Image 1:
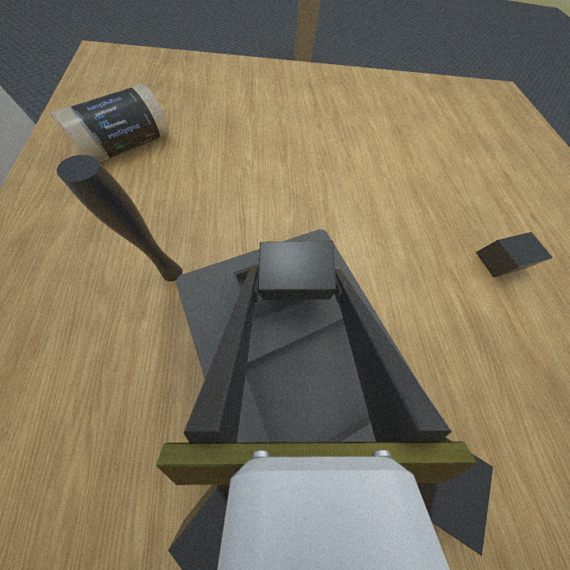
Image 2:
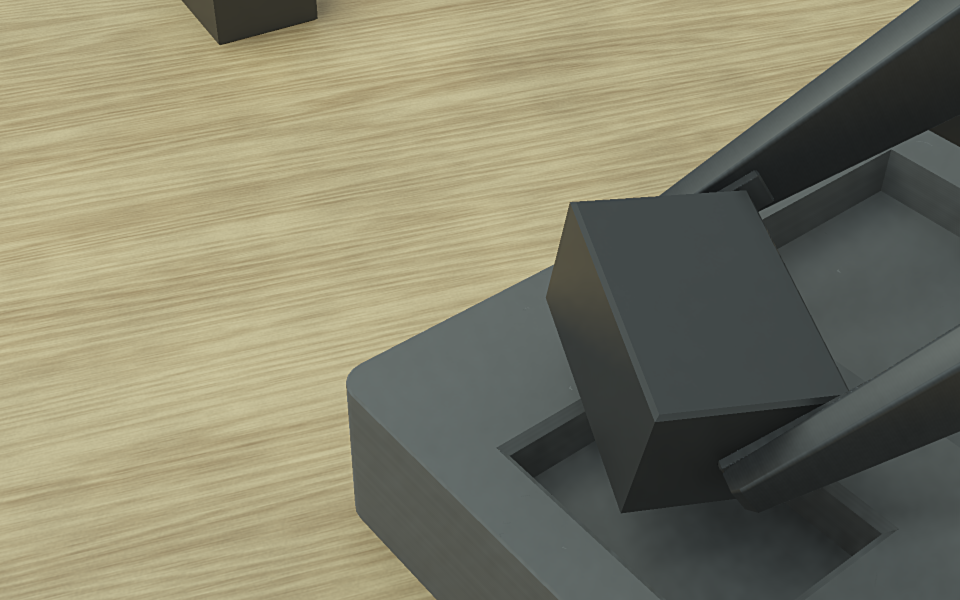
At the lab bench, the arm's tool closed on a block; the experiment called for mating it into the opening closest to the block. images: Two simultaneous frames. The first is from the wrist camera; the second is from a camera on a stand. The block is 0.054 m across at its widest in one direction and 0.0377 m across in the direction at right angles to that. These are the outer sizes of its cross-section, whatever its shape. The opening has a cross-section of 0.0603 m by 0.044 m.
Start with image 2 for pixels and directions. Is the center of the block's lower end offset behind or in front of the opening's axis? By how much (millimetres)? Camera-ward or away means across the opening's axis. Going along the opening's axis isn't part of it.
14 mm behind

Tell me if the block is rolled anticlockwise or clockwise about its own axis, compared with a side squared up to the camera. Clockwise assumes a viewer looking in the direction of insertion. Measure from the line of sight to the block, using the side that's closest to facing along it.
Anticlockwise

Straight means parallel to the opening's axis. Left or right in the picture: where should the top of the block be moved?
Left

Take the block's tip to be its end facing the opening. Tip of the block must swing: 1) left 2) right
2

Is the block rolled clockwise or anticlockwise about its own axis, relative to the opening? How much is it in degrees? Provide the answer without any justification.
24.8° clockwise

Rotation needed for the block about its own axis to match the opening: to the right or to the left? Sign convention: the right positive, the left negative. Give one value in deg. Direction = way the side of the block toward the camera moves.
+24.8

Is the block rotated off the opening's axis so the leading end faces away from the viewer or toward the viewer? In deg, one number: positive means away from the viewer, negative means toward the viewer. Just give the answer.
+4.9

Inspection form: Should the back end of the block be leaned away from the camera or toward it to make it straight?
The back end should be leaned 4.9° away from the camera.

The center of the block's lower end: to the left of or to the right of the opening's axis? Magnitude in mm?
7 mm left

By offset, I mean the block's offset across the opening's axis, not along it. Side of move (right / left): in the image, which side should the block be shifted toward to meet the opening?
Right

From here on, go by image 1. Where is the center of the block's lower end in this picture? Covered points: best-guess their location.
(296, 278)

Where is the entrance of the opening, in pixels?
(276, 283)

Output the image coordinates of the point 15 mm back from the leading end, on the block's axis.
(296, 271)

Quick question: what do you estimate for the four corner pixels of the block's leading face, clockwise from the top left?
(265, 258), (326, 258), (328, 298), (264, 299)

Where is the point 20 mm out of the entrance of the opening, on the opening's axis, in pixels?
(278, 273)

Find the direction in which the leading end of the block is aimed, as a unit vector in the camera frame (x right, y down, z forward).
[0.04, 0.29, 0.96]

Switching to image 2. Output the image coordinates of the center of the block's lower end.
(668, 392)

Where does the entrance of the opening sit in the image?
(691, 487)

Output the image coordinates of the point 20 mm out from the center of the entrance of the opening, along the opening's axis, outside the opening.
(703, 416)

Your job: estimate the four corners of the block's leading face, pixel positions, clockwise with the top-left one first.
(549, 303), (708, 289), (798, 489), (622, 511)

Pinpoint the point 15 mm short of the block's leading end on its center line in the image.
(687, 344)

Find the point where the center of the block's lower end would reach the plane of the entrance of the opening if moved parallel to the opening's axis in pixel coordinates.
(663, 432)

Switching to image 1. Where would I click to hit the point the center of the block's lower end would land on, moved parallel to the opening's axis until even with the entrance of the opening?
(294, 283)

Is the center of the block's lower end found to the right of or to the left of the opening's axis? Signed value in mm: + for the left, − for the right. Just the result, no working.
-15

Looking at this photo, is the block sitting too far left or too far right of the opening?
It's sitting too far right.
